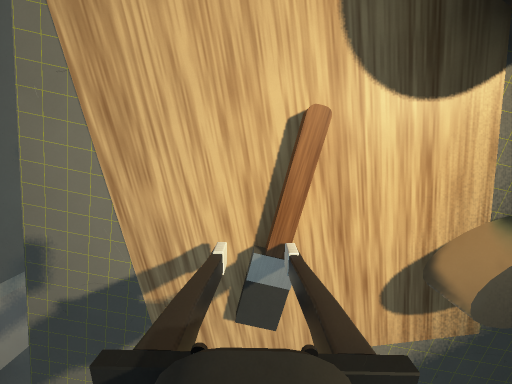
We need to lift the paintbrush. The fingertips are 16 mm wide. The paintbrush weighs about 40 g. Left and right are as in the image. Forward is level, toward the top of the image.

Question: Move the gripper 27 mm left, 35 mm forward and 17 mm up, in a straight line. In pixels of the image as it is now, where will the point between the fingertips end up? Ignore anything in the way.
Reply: (215, 219)

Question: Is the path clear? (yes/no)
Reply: yes

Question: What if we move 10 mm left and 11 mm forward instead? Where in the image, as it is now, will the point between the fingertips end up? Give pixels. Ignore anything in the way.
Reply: (243, 240)
